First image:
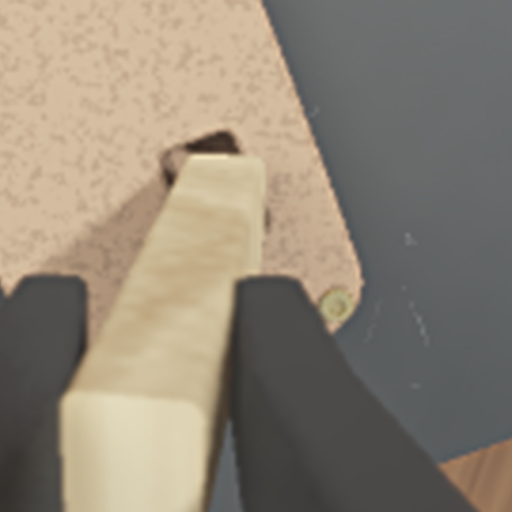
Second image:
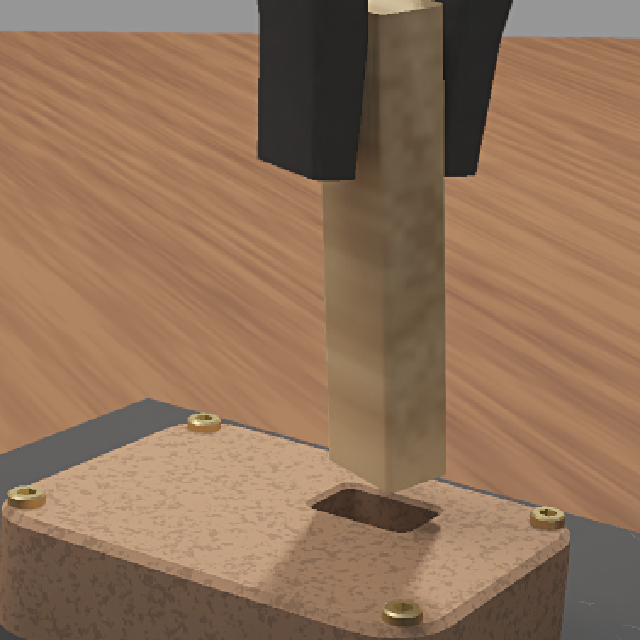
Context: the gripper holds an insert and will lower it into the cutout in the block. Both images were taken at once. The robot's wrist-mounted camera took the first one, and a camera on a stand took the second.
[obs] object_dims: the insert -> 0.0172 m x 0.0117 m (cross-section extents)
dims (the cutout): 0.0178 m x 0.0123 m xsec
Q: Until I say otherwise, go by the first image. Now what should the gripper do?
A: Tilt the insert's rear end 7° right, pivoting on its tip. Roll it 22° counterclockwise, as seen from its rear end. Move the insert 1.5 mm left. Then guide it straight in.
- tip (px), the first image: (224, 210)
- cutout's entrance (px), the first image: (213, 194)
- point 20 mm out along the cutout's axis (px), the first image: (214, 237)
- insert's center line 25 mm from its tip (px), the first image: (203, 272)
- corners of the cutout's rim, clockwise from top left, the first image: (155, 156), (230, 128), (270, 231), (197, 257)
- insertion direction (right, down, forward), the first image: [0.07, -0.30, 0.95]
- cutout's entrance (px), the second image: (374, 506)
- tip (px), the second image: (387, 465)
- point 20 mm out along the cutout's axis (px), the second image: (384, 385)
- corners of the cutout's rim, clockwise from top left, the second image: (305, 504), (348, 482), (443, 509), (403, 532)
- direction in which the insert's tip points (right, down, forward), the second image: [-0.02, 0.94, 0.33]
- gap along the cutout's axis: 6.8 mm
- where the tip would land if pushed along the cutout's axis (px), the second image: (384, 505)
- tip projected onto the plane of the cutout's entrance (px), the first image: (223, 196)
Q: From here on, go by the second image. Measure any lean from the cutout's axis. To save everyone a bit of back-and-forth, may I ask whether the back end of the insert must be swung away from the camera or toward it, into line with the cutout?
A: Away
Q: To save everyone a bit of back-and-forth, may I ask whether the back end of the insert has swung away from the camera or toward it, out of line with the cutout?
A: Toward
